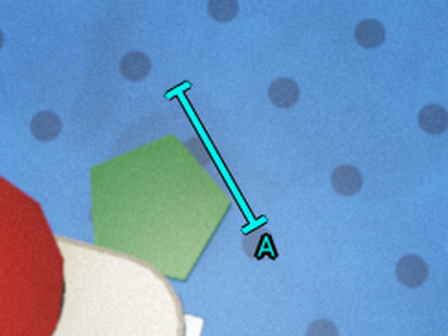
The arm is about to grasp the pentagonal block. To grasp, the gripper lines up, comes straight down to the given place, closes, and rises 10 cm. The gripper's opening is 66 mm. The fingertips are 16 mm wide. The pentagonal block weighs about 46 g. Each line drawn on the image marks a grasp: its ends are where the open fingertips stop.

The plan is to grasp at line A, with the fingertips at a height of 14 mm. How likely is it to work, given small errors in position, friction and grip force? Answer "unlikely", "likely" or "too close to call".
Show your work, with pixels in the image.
Open fingertips: [177, 90] and [254, 225]
Way in: clear.
The fingers overlap it by 7 mm from their tips.
They only catch its edge, so the first finger pushes it aside.
Answer: unlikely
